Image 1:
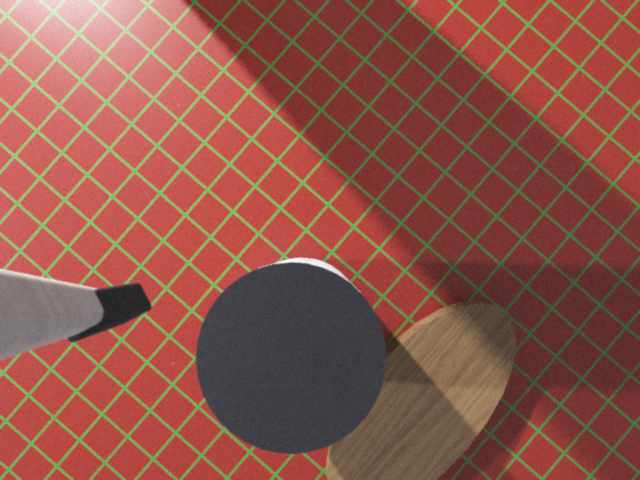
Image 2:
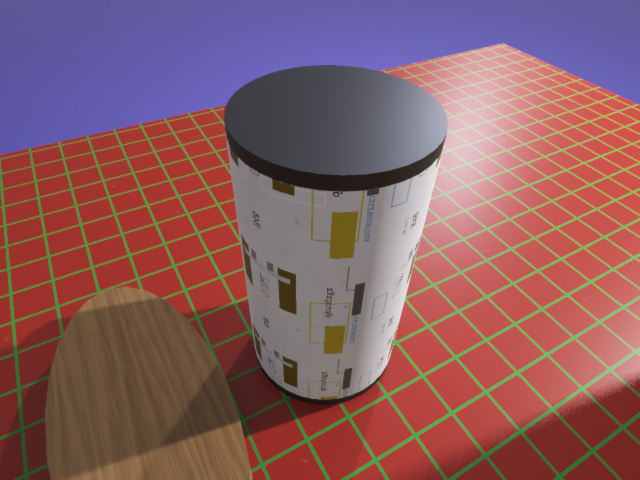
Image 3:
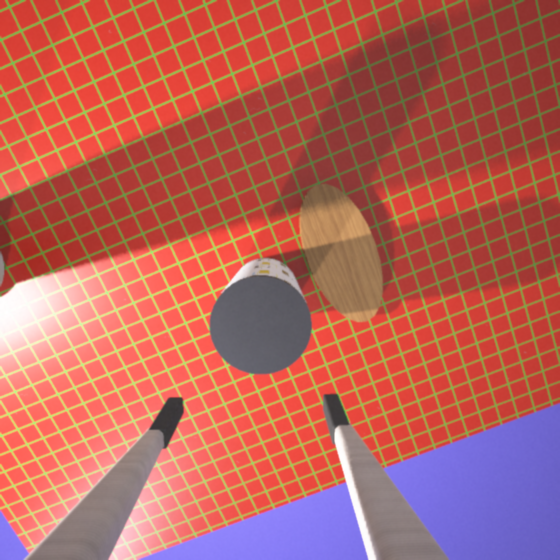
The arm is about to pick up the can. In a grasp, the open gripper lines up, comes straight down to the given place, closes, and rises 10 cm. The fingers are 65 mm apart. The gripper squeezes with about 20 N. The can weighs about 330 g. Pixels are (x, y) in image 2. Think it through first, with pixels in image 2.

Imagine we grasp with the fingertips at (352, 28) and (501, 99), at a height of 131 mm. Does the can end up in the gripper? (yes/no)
Way in: clear.
Between the pads: nothing. They close 9 mm short of it.
Answer: no
